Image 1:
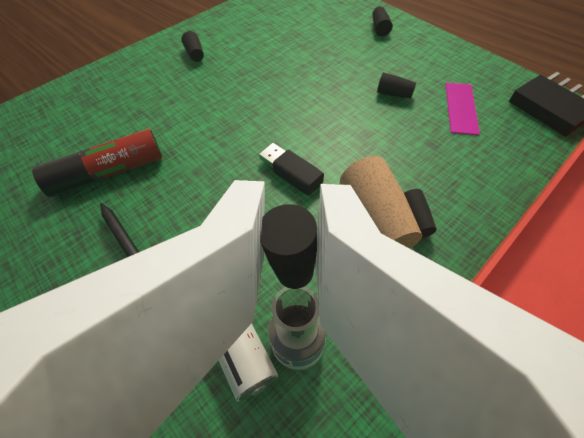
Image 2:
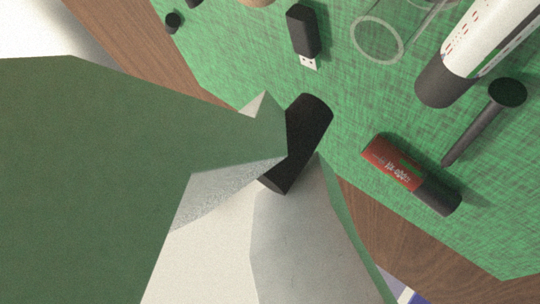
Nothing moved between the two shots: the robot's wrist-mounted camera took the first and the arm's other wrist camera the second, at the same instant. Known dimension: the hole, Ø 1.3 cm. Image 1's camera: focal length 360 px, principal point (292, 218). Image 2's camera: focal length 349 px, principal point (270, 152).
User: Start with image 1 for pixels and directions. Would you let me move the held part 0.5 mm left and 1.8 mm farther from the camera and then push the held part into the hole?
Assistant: Not yet. That move goes the wrong way. Swing the held part's rear end 3° right, pivoting on its leading end. Shift the held part 0.5 mm left and 1.8 mm closer to the camera. Then guide it straight in.
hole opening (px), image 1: (295, 307)
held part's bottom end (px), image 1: (295, 271)
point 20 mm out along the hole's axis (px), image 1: (294, 283)
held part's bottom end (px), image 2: (316, 106)
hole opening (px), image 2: (375, 41)
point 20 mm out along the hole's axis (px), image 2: (330, 96)
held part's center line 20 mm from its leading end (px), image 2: (268, 170)
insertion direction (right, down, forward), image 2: [0.63, -0.74, 0.23]
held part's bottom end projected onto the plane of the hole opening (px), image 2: (370, 42)
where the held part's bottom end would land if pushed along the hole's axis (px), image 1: (296, 301)
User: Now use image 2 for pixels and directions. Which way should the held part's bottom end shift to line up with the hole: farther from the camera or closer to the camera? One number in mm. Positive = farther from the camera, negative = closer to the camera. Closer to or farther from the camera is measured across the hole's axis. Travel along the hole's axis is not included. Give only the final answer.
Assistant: -1.6
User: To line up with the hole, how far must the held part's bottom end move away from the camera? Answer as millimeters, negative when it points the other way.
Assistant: -1.6
